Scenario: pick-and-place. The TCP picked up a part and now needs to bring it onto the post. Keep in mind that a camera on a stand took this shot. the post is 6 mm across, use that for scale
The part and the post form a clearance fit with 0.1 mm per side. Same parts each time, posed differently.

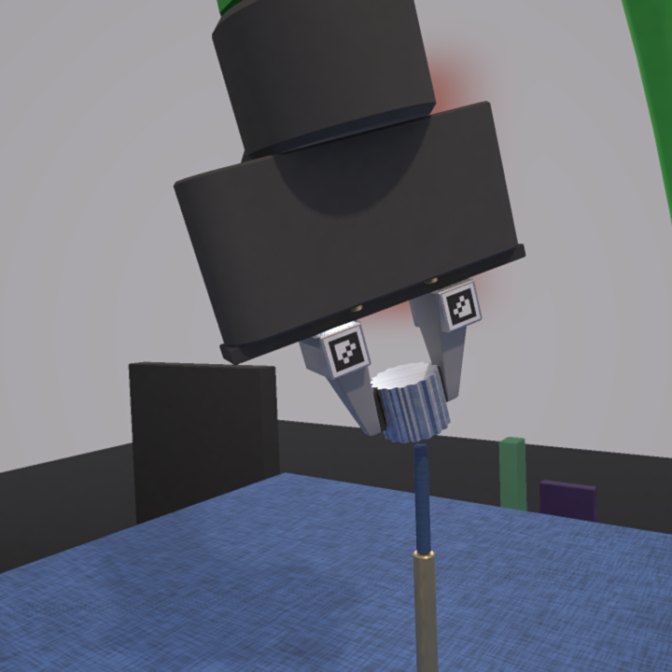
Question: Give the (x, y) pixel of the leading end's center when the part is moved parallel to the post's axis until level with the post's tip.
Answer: (417, 444)

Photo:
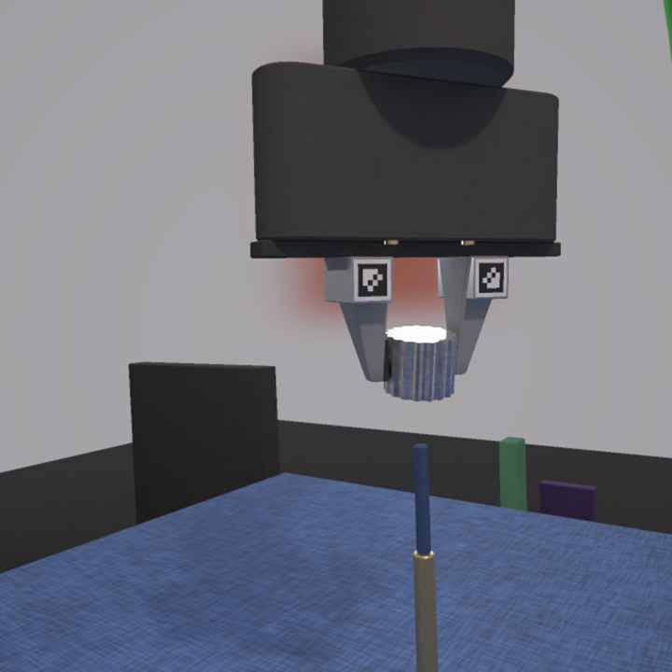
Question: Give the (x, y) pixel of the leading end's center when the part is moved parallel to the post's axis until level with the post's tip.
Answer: (420, 446)

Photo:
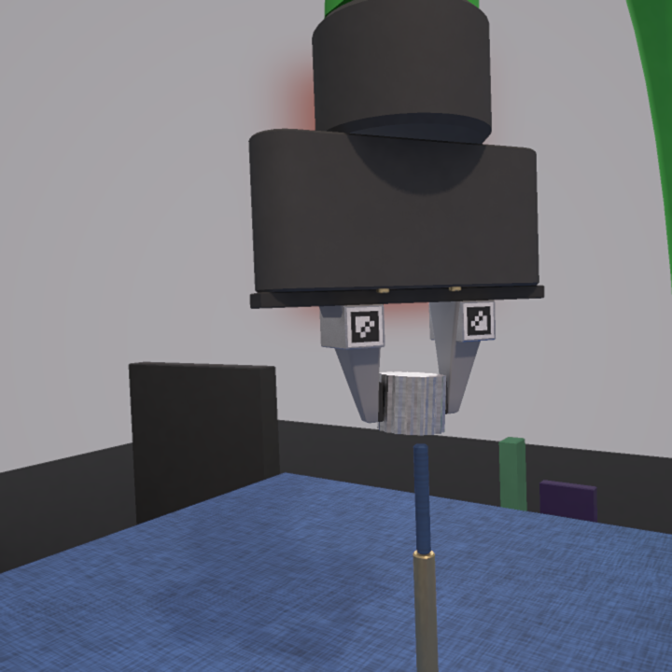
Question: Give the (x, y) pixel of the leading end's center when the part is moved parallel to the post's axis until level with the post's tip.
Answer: (411, 441)

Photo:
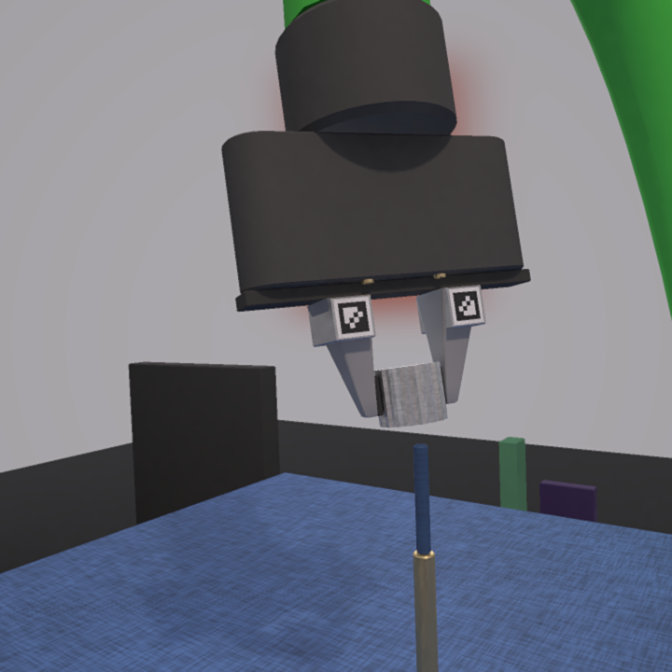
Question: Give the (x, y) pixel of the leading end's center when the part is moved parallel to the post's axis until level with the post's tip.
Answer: (414, 444)

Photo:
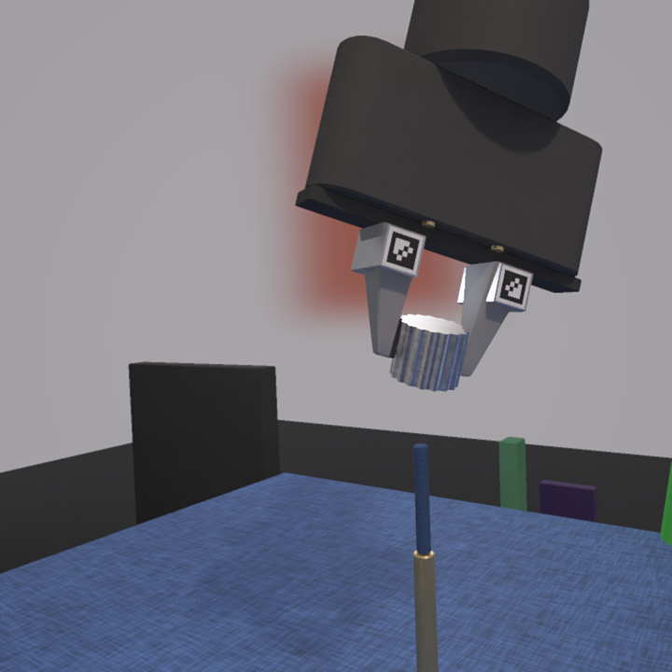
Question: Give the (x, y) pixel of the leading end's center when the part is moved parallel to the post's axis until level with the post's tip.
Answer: (425, 444)

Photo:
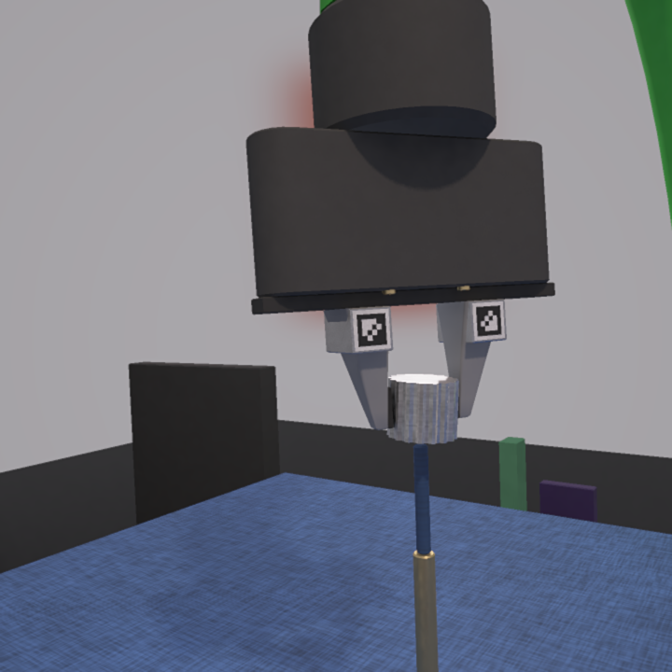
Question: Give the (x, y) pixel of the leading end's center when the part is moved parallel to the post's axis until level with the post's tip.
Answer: (422, 446)

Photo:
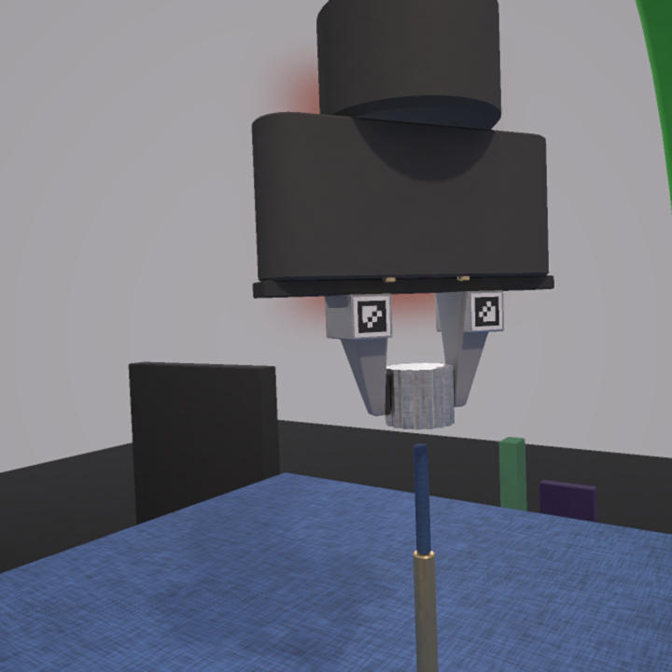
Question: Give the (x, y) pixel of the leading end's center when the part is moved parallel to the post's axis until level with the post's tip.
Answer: (420, 444)

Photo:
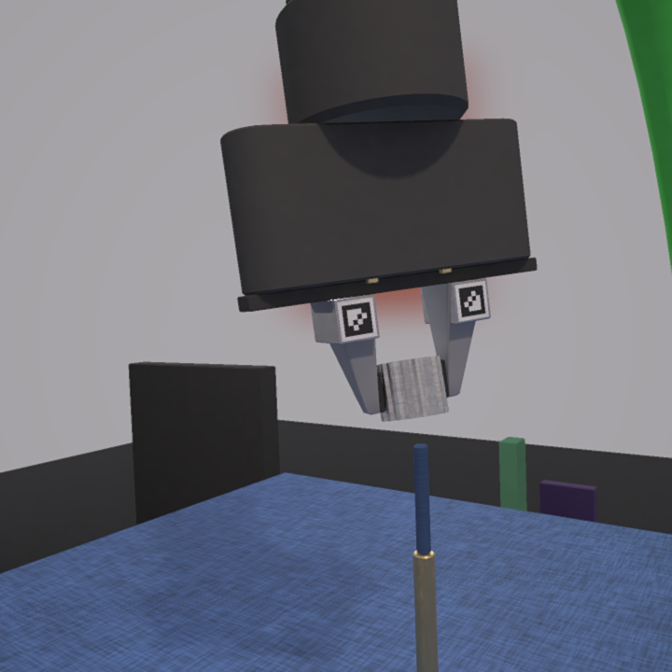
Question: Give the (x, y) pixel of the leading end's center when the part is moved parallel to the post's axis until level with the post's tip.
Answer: (415, 443)
